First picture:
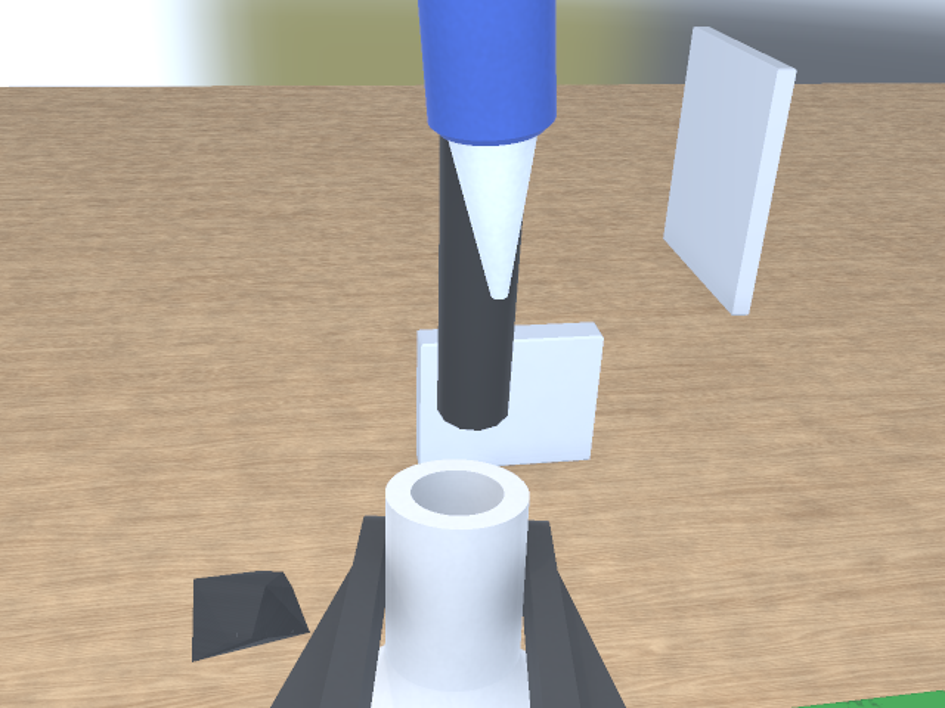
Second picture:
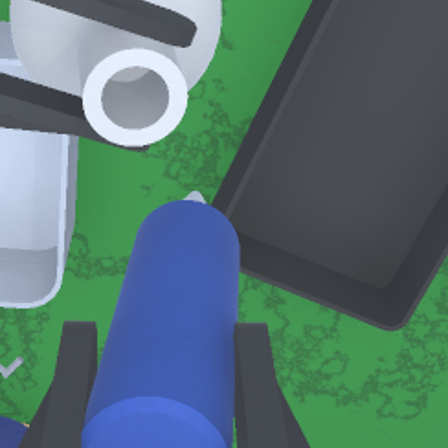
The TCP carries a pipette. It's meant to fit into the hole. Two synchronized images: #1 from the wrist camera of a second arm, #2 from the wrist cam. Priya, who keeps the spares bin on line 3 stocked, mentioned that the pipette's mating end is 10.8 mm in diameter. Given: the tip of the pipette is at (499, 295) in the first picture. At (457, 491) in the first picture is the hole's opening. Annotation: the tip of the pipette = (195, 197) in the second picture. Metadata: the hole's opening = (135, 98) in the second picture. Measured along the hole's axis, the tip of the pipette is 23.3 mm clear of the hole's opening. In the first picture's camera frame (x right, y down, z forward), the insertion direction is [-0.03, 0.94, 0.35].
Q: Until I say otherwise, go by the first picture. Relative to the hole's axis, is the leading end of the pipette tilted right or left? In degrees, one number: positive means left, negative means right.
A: -5
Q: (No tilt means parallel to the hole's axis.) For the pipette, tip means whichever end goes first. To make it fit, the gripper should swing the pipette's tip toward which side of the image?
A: Left
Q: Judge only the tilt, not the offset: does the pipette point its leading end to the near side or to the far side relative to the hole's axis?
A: Far side
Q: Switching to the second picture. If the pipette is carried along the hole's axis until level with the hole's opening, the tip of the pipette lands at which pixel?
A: (177, 136)
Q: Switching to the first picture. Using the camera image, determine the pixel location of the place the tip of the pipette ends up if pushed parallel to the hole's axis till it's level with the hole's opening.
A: (492, 458)
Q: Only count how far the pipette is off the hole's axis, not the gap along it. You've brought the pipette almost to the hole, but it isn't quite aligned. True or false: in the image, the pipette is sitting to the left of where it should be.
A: False
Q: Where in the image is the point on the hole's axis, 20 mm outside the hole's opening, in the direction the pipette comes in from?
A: (462, 343)
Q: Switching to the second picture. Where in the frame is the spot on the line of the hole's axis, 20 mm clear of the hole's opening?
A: (146, 146)
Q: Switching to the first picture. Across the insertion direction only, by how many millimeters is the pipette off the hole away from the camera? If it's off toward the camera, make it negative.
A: +9.7 mm
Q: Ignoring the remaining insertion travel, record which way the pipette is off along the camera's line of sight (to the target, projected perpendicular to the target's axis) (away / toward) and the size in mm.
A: Away, 9.7 mm
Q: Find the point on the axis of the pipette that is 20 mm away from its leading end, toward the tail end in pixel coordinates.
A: (493, 146)
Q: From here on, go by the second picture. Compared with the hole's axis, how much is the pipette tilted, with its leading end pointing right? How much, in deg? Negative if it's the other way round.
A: 8
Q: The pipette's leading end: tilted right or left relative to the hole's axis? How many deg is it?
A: 8° right
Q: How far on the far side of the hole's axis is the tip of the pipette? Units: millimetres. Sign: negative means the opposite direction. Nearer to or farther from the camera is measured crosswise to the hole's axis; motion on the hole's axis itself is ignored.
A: 9.2
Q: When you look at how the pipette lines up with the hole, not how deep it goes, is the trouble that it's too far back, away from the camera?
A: Yes
